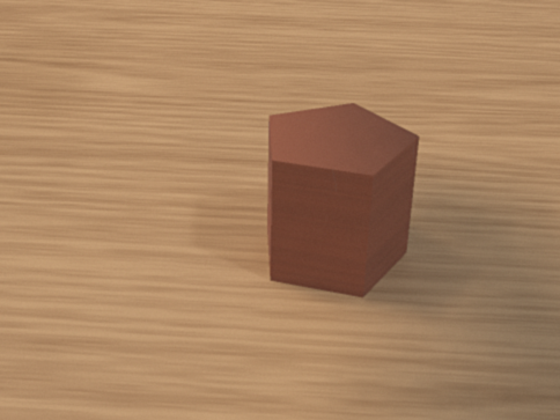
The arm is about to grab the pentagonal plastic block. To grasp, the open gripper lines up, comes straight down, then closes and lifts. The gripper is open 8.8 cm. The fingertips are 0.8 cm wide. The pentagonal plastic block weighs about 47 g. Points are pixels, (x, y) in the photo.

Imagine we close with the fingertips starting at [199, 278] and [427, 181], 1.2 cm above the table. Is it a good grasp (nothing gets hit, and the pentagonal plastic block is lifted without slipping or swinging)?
Yes.
